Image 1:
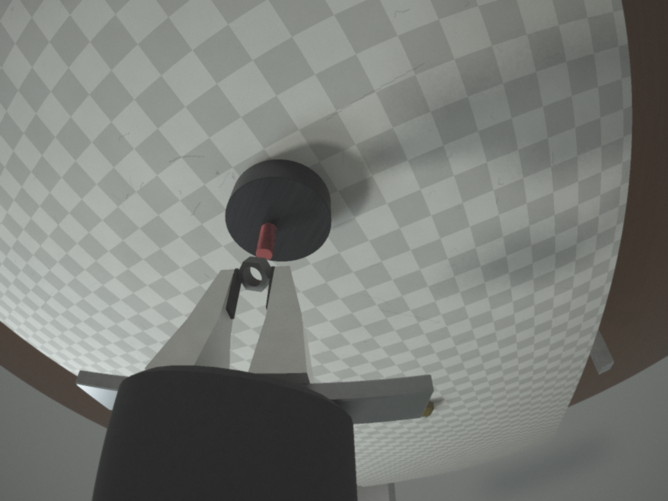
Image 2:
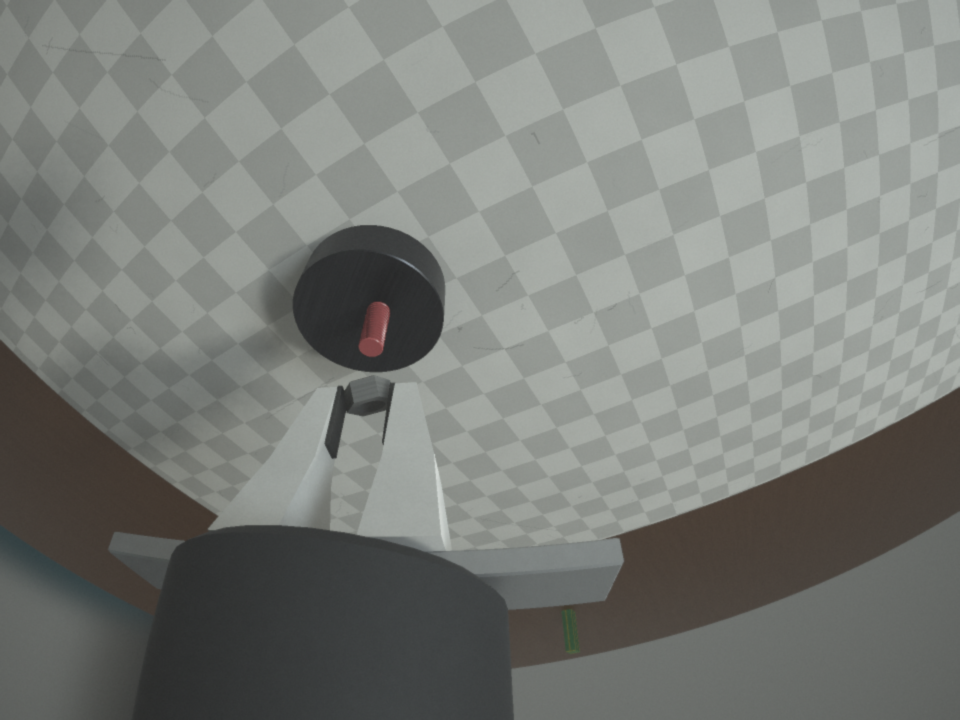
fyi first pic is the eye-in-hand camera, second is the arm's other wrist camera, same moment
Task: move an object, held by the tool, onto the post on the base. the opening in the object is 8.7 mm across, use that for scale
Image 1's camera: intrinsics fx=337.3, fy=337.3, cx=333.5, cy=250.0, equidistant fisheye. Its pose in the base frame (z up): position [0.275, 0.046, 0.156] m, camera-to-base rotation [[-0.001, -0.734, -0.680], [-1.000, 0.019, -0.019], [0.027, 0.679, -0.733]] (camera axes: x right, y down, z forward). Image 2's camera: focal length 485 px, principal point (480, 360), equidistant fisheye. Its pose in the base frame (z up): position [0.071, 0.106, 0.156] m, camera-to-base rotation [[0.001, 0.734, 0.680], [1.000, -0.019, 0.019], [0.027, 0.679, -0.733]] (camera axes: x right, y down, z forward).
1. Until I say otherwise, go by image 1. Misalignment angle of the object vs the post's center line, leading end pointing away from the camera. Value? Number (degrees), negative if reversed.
+19
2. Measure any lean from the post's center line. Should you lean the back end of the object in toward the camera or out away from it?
away
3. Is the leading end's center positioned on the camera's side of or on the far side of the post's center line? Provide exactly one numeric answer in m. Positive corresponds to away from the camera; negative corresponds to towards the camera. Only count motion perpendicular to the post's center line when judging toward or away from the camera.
-0.0030
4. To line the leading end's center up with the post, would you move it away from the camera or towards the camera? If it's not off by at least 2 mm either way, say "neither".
Away
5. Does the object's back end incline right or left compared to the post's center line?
Left
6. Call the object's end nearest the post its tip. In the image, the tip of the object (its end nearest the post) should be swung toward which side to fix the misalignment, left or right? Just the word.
left
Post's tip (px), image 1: (264, 254)
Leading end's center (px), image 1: (259, 270)
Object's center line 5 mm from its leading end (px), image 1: (254, 275)
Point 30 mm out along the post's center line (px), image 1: (255, 306)
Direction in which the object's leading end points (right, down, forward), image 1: [0.24, -0.32, 0.92]
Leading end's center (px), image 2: (366, 385)
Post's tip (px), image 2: (370, 347)
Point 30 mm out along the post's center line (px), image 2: (355, 422)
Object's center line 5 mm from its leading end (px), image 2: (369, 401)
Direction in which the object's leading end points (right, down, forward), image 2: [-0.29, -0.88, 0.38]
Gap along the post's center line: 0.0133 m
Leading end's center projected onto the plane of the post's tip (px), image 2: (372, 355)
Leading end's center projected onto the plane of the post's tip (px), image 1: (263, 249)
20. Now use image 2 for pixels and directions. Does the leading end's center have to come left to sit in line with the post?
Yes
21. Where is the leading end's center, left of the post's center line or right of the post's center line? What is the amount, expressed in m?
Right, 0.0010 m
